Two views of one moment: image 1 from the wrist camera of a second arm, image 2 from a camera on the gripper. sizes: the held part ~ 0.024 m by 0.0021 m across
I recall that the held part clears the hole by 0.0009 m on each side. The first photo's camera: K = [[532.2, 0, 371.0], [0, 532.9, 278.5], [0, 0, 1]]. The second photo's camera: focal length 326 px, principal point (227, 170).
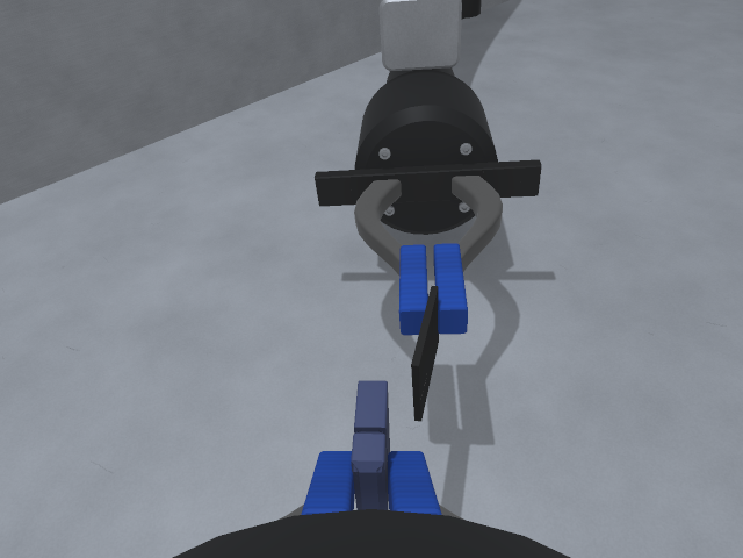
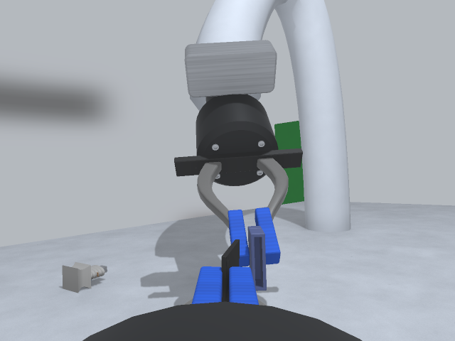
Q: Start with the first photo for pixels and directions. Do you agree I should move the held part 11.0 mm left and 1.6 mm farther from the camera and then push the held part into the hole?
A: Not yet. Swing the held part's rear end 11° left, pivoting on its leading end. Twist it 3° counterclockwise, as seen from its rear end. Then make that move, and push it straight in.
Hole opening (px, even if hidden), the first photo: (375, 414)
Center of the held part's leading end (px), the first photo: (416, 395)
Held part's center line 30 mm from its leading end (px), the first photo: (434, 318)
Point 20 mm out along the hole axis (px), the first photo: (378, 357)
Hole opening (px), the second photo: (258, 262)
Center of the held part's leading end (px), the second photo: (237, 263)
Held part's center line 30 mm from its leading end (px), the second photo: (224, 285)
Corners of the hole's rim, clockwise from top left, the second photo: (254, 237), (261, 236), (263, 287), (255, 287)
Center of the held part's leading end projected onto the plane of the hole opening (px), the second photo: (236, 260)
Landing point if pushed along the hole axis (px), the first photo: (416, 412)

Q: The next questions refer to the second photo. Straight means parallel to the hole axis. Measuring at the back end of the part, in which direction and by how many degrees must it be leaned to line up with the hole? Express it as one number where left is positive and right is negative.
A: -11°

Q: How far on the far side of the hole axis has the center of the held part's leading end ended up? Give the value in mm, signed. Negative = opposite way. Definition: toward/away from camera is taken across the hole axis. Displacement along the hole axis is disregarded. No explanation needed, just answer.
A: -3.3

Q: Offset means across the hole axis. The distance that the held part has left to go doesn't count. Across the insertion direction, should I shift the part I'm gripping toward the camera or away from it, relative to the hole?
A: I should shift it away from the camera.
